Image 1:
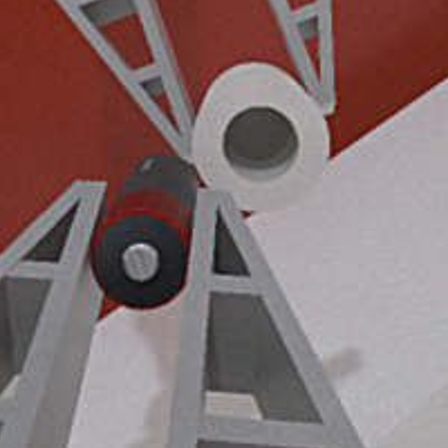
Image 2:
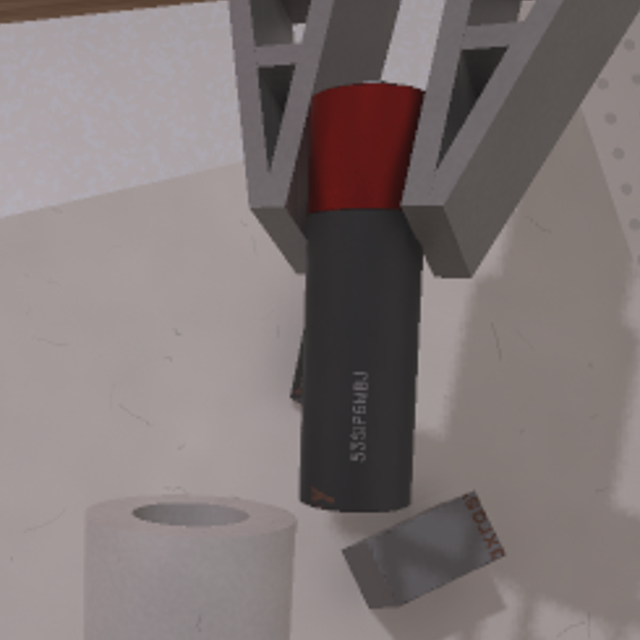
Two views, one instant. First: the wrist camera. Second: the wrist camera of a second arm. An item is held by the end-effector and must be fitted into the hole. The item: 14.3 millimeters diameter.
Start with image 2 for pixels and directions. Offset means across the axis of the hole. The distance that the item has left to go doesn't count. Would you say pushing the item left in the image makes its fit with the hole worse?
No
